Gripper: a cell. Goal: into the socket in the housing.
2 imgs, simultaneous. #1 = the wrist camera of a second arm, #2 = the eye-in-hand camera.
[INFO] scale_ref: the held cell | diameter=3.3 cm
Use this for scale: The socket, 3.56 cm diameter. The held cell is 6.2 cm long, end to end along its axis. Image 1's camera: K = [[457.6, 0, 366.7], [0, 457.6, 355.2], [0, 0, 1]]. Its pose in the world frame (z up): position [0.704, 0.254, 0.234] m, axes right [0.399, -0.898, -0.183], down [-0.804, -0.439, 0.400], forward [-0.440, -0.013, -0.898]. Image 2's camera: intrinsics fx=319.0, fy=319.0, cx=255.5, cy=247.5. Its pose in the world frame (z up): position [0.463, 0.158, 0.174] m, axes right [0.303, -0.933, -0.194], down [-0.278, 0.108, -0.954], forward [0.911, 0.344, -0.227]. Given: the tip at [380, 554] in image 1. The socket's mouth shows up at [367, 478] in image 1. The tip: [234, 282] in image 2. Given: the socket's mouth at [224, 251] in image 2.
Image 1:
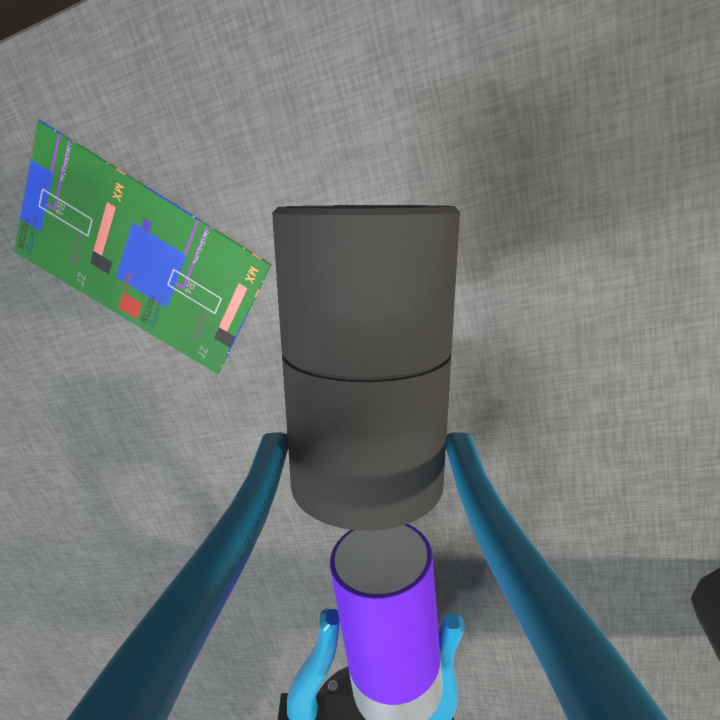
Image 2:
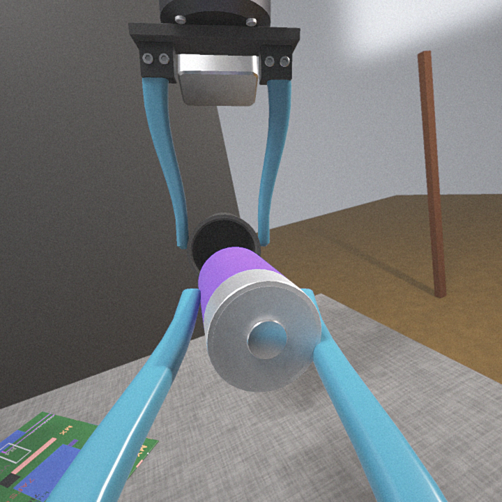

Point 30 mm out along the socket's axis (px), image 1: [367, 565]
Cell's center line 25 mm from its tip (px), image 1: [388, 611]
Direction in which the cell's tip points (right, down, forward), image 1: [-0.11, -0.93, -0.35]
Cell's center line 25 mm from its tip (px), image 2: [243, 298]
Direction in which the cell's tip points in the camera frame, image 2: [-0.21, -0.15, 0.97]
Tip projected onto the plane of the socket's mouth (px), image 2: [232, 268]
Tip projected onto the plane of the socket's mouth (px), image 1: [381, 460]
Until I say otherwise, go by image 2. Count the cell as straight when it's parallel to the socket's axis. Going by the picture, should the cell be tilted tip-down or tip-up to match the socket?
tip-down
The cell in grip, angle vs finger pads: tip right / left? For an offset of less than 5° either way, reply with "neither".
Left
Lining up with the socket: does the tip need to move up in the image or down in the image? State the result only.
Up
